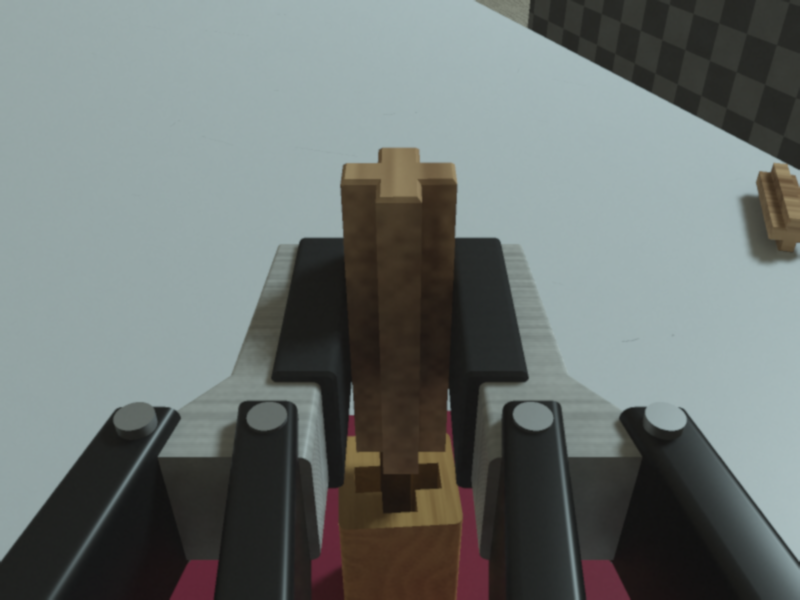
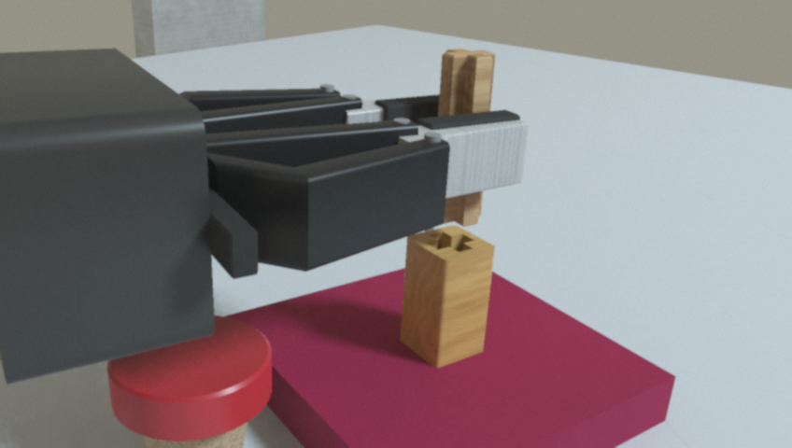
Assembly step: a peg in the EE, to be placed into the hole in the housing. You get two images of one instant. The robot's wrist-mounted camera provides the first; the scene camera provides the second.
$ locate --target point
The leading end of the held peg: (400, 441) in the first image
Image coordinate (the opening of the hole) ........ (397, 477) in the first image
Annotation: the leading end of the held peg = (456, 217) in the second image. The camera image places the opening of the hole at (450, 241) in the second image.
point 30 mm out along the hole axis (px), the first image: (397, 355)
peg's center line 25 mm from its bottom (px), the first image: (400, 335)
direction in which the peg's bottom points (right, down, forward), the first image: [0.01, 0.80, 0.60]
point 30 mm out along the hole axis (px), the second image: (458, 156)
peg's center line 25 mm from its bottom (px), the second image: (461, 145)
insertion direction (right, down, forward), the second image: [-0.05, 0.92, 0.39]
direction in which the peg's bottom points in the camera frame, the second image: [-0.04, 0.92, 0.39]
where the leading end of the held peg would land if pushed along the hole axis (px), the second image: (453, 241)
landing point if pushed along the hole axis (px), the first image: (400, 473)
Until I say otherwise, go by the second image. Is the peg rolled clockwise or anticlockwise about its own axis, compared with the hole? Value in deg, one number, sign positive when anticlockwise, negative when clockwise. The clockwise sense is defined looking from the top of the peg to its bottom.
-3.8
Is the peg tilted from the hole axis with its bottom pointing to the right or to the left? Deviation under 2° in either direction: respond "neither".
neither
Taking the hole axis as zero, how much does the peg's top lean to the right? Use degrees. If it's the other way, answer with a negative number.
-0.7
